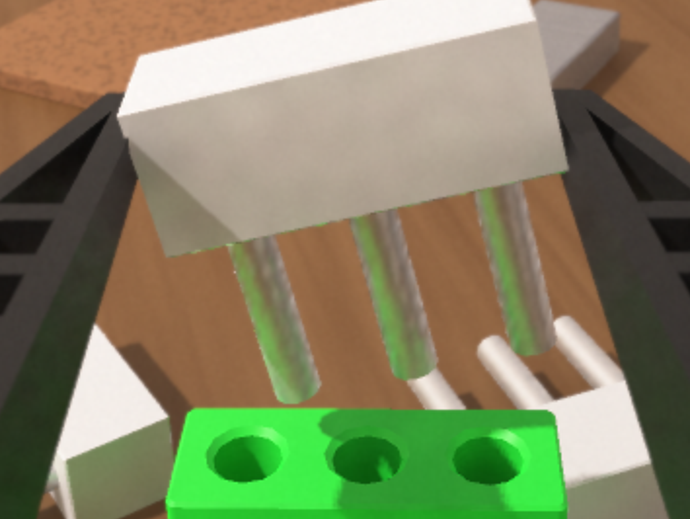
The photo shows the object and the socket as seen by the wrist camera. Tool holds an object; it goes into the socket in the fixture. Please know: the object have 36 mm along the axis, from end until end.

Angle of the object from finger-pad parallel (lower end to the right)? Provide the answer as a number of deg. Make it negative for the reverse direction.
14
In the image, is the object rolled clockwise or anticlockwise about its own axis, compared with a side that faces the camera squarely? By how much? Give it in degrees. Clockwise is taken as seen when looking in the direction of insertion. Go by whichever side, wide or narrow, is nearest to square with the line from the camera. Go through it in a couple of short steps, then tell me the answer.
Across its lower end, its midline runs from x=277, y=392 to x=554, y=336
Square to the camera, that would run from x=277, y=402 to x=551, y=326
So it's rolled about 7° clockwise
Answer: 7 degrees clockwise
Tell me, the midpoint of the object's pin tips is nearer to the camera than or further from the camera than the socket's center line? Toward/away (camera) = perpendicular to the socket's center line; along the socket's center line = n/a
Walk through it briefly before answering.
Lower end at x=414, y=364, socket at x=366, y=454
Gap along the axis ≈ 7.9 mm
Pushed straight in, it lands at x=416, y=428
Its miss has a component of 24.2 px further from the camera
Scale that way ≈ 6.72 px/mm
Offset = 24.2 / 6.72 = 3.6 mm
Answer: further
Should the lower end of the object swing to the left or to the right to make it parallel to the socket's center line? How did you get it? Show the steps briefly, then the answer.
Lower end at x=414, y=364
30 mm back along its center line: x=340, y=99
If it were straight, that would be at x=406, y=93
The difference has a component of 65.9 px to the left
At about 10.98 px/mm, that's 65.9 / 10.98 = 6.0 mm
Its tail end leans asin(6.0 / 30) = 12° that way, so its lower end points to the right
Answer: left
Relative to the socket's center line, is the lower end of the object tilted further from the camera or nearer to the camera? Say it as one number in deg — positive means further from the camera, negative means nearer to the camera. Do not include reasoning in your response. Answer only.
-1
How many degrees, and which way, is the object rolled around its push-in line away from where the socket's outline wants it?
3° counterclockwise.
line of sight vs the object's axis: 55 degrees
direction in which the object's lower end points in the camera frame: [0.25, 0.90, 0.36]
